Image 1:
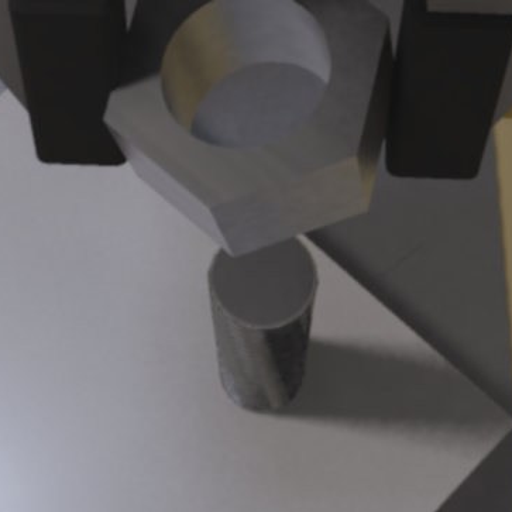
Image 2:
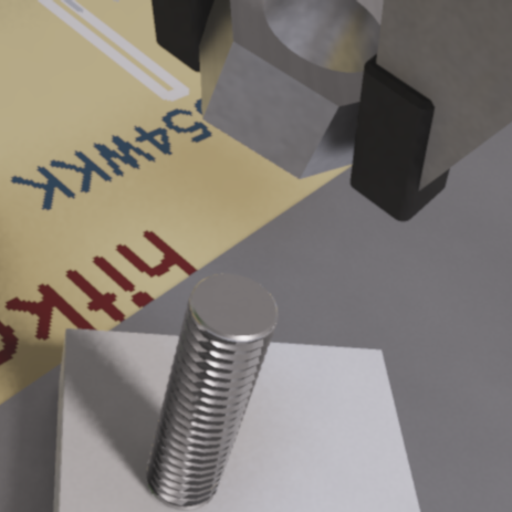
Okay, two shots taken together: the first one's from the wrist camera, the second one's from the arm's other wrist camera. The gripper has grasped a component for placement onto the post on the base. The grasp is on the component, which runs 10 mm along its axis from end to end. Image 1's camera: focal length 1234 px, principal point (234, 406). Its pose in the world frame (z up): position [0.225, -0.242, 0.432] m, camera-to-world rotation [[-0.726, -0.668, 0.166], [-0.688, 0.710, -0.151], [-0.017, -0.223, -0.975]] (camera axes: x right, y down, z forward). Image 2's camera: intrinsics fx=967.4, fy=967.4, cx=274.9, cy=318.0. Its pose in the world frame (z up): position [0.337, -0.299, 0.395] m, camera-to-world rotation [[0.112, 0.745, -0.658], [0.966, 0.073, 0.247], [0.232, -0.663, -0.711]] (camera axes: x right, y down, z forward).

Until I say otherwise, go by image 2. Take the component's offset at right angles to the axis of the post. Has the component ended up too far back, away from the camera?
No
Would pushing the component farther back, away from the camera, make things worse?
No
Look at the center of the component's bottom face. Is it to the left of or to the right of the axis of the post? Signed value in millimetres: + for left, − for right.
+0.7
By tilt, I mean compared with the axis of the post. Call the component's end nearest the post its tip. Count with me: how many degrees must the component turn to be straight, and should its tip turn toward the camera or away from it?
5.9 degrees, toward the camera.
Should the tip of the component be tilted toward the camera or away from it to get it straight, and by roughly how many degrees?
Toward the camera, 5.9°
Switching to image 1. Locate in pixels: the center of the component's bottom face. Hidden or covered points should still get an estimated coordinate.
(266, 132)
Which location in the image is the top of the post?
(263, 275)
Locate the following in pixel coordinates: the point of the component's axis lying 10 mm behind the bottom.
(244, 70)
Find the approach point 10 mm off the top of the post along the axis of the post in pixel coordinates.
(263, 242)
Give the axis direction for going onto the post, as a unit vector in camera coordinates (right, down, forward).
[0.02, 0.22, 0.97]
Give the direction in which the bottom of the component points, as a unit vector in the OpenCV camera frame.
[0.18, 0.24, 0.95]
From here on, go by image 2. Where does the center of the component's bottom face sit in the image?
(289, 101)
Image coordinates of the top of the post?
(234, 304)
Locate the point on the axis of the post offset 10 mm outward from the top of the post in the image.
(251, 248)
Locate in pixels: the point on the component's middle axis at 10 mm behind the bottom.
(325, 26)
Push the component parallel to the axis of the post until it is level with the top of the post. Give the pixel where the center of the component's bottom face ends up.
(228, 308)
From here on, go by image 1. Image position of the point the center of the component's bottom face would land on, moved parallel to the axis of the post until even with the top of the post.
(263, 264)
